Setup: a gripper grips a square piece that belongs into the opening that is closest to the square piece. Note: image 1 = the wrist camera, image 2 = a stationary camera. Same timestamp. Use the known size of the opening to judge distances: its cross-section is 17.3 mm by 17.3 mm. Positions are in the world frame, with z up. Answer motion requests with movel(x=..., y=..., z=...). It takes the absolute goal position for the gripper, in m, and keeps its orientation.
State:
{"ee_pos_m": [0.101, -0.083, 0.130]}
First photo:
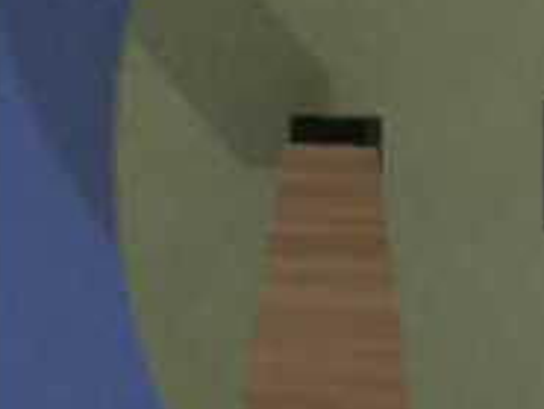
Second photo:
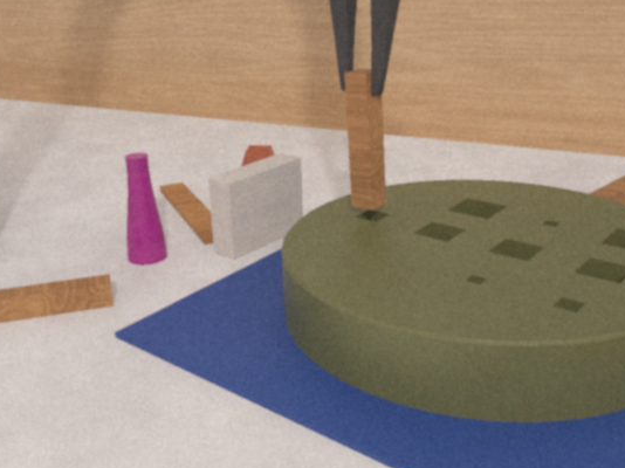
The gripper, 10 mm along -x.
movel(x=0.091, y=-0.083, z=0.130)
